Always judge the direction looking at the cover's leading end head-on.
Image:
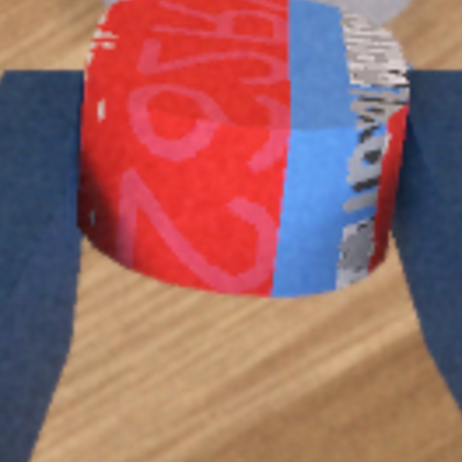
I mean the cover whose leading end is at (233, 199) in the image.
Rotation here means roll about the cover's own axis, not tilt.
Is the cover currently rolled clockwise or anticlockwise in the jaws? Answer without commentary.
anticlockwise

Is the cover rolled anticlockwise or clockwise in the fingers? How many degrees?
anticlockwise, 4°
